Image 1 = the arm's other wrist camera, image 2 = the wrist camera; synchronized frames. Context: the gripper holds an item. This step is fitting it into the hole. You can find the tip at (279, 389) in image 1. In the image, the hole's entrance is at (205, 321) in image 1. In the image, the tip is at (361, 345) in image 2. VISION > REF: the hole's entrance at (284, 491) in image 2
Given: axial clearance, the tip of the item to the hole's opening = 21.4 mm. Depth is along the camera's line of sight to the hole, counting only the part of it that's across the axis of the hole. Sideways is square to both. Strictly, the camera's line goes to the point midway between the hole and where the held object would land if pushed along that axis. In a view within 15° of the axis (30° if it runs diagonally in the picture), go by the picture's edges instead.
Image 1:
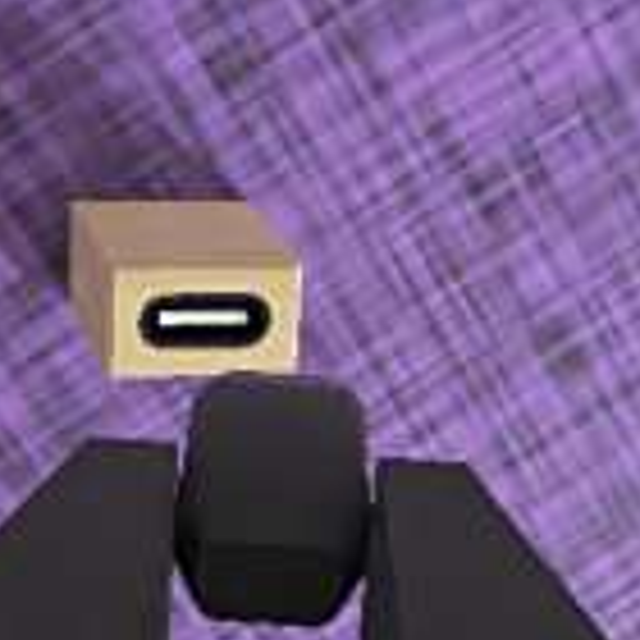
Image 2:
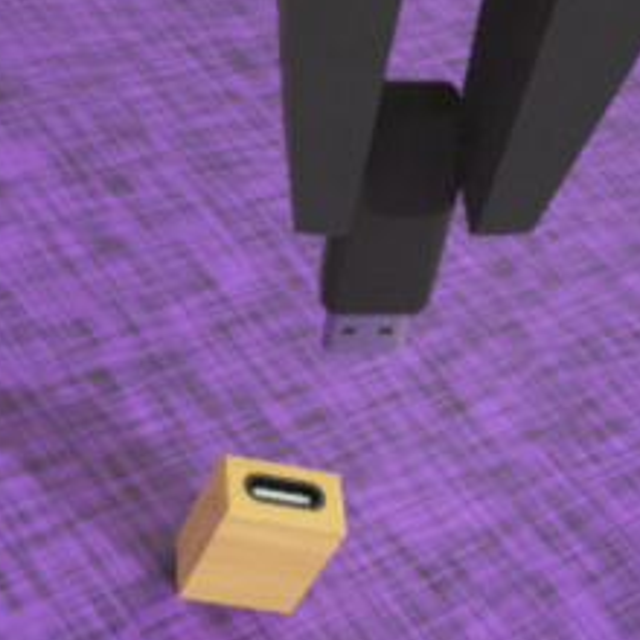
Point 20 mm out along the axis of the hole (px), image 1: (271, 419)
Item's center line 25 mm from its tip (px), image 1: (270, 552)
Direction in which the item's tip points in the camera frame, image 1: [0.00, -0.40, 0.92]
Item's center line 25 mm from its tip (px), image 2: (406, 137)
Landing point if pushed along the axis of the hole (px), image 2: (283, 474)
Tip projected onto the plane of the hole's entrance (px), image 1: (207, 288)
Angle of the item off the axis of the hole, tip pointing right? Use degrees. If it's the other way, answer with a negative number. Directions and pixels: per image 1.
15
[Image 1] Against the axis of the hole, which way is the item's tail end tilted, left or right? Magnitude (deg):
Left, 15 deg
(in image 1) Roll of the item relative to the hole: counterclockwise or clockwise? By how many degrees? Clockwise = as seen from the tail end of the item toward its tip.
Clockwise, 1 deg
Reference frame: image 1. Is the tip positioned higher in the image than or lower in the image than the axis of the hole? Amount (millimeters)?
Higher, 2.6 mm
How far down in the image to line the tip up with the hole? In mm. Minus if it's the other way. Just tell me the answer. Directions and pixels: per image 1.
2.6
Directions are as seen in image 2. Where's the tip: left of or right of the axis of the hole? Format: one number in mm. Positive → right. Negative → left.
-1.2
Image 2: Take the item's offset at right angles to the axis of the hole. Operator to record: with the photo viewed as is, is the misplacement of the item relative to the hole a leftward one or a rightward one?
Leftward
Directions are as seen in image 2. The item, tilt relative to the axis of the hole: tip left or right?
Right
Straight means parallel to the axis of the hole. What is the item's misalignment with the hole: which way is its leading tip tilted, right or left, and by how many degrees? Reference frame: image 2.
Right, 14 degrees
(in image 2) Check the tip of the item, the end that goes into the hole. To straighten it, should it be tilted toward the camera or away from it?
Toward the camera
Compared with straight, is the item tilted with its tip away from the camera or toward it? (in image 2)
It's tilted with its tip away from the camera.
